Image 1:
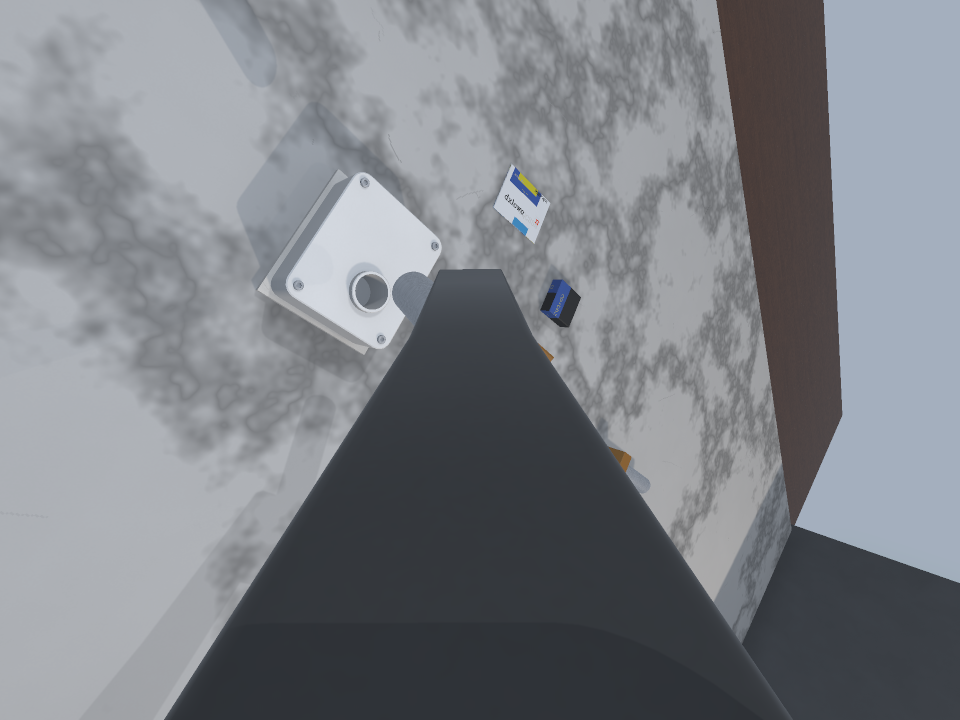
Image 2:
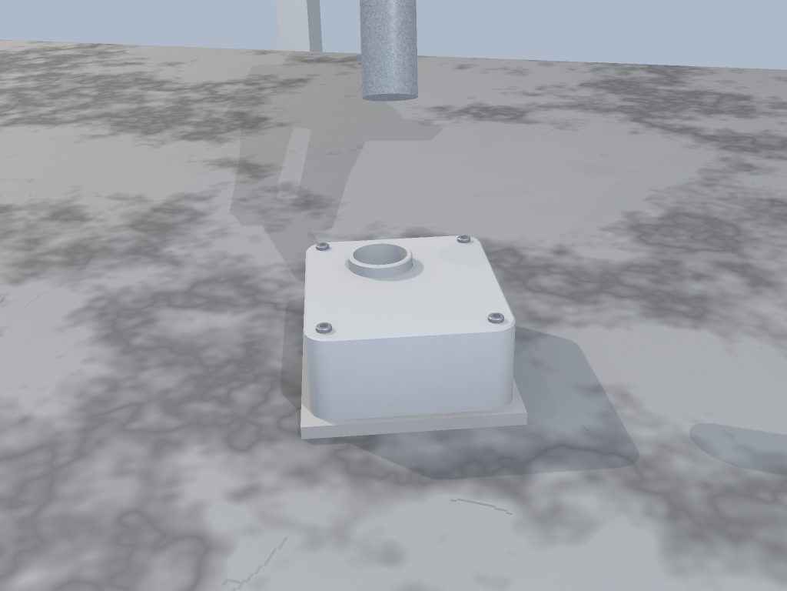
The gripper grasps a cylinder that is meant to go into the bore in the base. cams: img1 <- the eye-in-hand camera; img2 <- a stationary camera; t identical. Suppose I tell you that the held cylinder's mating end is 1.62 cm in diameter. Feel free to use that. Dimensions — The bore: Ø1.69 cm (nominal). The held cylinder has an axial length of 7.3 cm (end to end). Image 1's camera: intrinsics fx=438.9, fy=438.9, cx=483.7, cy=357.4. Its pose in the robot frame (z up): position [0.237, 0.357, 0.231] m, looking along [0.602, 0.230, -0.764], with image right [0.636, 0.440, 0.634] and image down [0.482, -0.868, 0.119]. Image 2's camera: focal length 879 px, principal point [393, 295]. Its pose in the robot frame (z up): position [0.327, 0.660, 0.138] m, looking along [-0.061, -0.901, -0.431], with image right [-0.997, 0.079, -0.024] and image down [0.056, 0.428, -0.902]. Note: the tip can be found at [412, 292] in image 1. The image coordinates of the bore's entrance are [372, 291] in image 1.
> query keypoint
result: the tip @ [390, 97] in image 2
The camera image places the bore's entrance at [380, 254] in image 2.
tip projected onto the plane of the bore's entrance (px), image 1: [361, 291]

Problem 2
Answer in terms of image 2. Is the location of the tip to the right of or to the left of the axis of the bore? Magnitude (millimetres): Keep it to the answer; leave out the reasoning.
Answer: 4.4 mm right
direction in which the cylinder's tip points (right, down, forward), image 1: [-0.42, -0.40, 0.81]
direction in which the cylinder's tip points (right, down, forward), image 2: [0.02, 1.00, 0.09]
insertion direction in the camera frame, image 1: [-0.63, -0.12, 0.76]
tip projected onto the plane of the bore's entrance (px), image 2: [394, 249]
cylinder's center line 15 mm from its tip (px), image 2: [388, 44]
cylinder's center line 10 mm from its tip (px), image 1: [420, 299]
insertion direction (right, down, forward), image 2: [0.02, 0.90, 0.43]

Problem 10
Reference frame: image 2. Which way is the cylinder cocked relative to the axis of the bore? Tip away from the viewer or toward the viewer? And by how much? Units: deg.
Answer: 20° toward

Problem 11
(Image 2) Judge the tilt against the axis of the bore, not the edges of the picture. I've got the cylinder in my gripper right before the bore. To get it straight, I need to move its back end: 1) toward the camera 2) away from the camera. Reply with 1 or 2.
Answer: 1

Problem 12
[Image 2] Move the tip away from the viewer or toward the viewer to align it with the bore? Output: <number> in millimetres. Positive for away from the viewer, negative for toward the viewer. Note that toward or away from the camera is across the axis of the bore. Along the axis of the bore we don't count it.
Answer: -3.3
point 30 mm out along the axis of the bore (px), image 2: [377, 160]
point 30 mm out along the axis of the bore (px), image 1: [402, 292]
